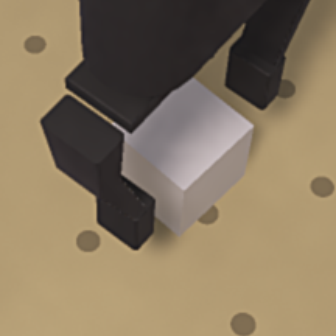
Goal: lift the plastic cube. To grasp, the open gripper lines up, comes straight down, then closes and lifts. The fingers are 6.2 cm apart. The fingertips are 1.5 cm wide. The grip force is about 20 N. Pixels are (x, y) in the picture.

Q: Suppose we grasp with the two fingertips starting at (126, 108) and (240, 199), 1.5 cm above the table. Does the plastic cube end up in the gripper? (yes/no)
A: yes
